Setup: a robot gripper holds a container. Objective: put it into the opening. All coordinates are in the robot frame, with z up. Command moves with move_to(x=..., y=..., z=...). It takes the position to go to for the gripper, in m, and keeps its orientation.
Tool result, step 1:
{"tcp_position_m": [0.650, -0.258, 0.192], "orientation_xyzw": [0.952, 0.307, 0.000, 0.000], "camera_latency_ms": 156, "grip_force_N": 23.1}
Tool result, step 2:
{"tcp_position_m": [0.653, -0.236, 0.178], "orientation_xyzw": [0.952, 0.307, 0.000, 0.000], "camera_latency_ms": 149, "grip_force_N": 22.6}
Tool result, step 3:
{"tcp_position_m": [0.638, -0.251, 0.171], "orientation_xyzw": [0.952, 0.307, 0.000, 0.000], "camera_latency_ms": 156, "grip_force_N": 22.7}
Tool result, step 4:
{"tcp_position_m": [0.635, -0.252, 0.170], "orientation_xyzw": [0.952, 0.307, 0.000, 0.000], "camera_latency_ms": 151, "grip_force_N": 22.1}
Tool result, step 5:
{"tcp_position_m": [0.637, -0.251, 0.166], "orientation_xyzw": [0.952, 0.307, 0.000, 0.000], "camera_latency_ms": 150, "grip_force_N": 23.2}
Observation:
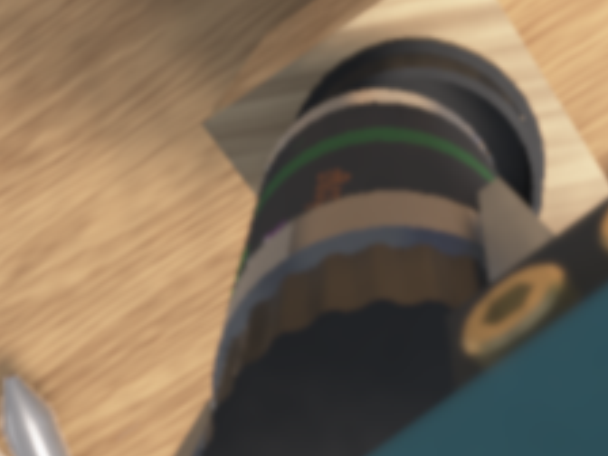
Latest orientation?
[0.952, 0.307, 0.000, 0.000]

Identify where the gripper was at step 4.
[0.635, -0.252, 0.170]

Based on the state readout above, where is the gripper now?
[0.637, -0.251, 0.166]
